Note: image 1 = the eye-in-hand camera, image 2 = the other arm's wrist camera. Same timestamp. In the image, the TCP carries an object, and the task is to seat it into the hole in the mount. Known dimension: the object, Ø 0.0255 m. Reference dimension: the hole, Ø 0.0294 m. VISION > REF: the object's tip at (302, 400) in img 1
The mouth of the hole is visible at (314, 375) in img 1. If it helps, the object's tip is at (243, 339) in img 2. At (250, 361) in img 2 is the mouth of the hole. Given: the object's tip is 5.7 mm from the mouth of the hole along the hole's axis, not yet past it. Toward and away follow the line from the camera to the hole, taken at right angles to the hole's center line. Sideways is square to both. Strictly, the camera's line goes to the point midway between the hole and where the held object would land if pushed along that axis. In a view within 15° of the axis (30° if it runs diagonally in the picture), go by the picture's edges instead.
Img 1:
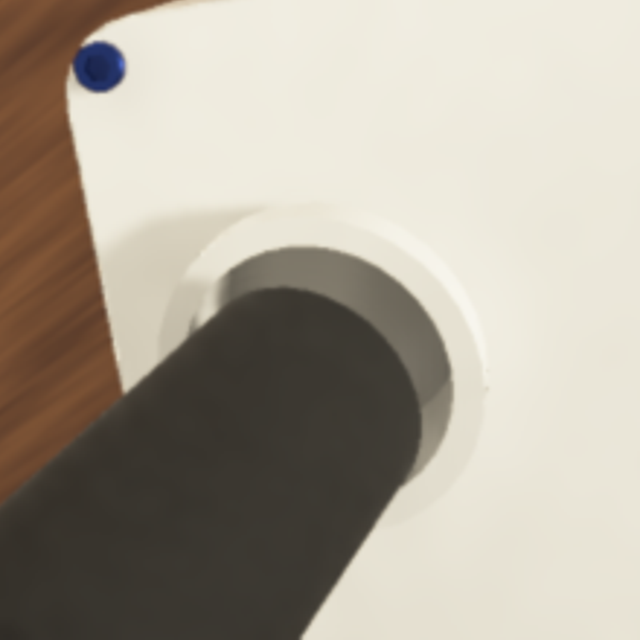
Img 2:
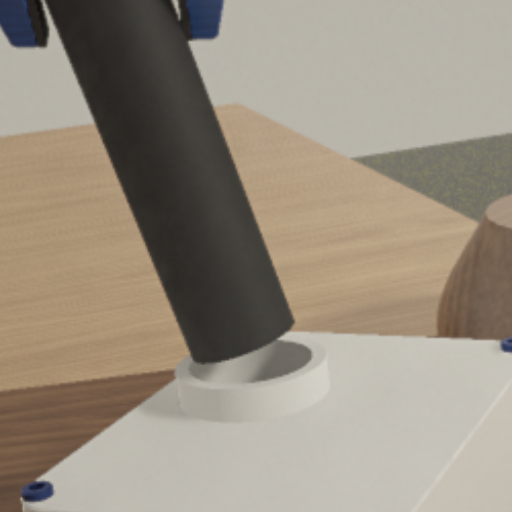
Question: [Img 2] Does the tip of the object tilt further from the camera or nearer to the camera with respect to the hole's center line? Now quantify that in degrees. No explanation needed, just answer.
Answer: Nearer, 3°
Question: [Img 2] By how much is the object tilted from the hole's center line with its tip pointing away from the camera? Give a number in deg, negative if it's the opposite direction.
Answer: -3
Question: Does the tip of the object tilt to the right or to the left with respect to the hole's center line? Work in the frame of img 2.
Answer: Right
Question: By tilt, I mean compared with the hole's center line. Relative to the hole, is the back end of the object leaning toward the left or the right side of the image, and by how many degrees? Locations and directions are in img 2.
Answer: Toward the left side, 14 degrees
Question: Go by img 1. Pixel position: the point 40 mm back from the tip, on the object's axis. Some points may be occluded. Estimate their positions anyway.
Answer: (139, 587)
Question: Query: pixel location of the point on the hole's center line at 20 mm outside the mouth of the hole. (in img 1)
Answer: (286, 437)
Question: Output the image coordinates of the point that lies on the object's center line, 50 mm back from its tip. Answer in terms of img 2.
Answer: (162, 136)
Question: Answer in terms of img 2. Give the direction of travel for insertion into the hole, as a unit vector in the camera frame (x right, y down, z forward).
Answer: [0.09, 0.94, 0.34]
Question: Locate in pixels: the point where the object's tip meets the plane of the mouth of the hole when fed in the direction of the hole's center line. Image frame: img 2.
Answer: (246, 362)
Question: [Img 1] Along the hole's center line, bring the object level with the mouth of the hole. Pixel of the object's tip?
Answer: (310, 383)
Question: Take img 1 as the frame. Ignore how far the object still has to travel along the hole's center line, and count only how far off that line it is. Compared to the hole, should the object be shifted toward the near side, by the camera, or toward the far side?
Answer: Toward the near side, 1 mm.
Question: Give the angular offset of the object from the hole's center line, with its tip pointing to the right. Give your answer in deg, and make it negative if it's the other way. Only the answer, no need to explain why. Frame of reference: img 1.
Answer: 8
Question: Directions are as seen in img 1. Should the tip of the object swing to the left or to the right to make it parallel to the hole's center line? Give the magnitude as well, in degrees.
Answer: Left, 8°
